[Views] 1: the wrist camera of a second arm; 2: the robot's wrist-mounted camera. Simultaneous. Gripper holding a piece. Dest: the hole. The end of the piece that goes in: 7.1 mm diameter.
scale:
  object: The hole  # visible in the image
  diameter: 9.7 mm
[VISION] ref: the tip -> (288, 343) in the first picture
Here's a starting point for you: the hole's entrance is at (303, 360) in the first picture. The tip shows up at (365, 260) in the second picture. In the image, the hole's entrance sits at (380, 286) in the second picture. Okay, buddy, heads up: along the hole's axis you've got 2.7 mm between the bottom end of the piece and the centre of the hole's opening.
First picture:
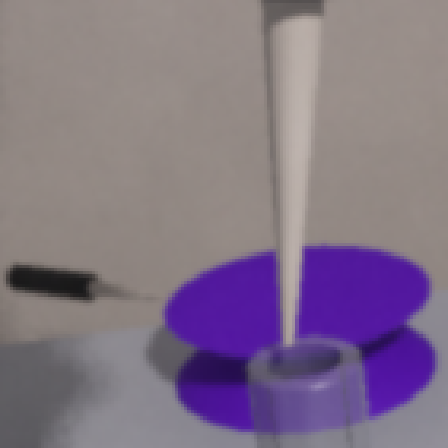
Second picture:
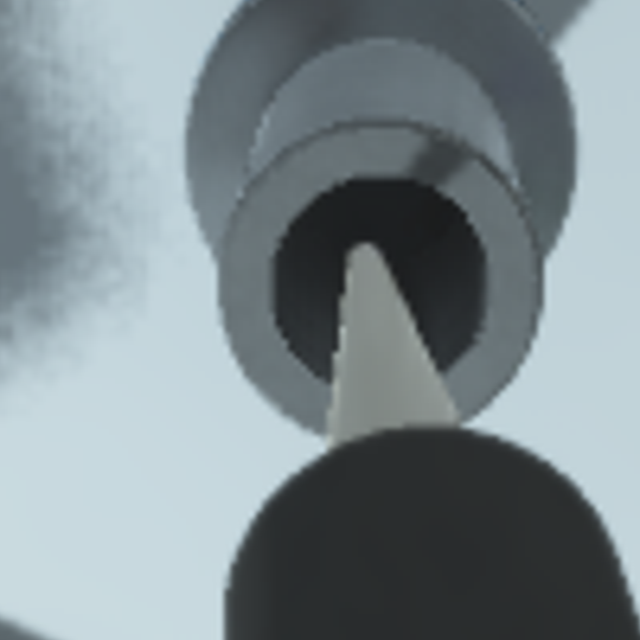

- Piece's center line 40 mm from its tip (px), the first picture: (292, 14)
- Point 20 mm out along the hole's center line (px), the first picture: (285, 210)
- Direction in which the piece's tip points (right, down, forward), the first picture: [0.00, 0.88, 0.48]
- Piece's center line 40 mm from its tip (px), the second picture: (418, 580)
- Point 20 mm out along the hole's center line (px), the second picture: (380, 363)
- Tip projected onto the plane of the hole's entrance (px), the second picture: (365, 252)
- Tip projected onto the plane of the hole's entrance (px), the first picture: (290, 362)
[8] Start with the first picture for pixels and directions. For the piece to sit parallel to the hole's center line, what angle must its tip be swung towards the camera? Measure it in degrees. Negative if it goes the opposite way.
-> 0
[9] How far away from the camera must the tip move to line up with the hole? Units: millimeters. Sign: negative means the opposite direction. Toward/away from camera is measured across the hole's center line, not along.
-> 0
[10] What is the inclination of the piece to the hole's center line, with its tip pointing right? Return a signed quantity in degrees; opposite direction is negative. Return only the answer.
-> -7
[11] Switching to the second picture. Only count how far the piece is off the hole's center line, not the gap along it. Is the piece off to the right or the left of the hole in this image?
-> The left
